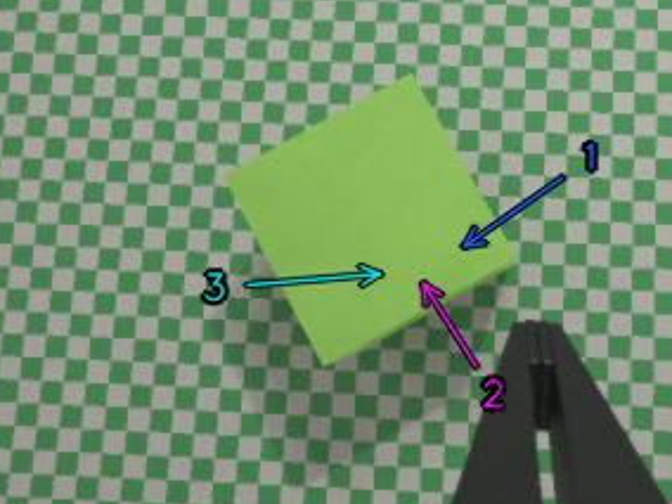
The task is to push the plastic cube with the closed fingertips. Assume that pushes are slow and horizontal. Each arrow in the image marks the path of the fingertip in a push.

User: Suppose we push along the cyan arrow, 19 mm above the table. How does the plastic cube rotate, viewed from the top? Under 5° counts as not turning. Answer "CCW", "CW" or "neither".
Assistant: CCW
